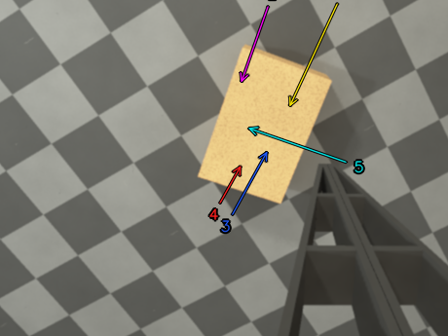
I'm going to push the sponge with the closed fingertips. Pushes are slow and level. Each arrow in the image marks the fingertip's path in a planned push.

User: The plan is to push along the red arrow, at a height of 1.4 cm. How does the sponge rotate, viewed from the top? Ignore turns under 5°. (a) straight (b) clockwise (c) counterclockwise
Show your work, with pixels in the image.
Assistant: The push goes from [220, 202] to [240, 166].
In the image, it goes mostly up.
The center of mass is at [263, 124].
The push's line passes through the center of mass.
Pushing up, through the center of mass, slides it with almost no turn.
Answer: a
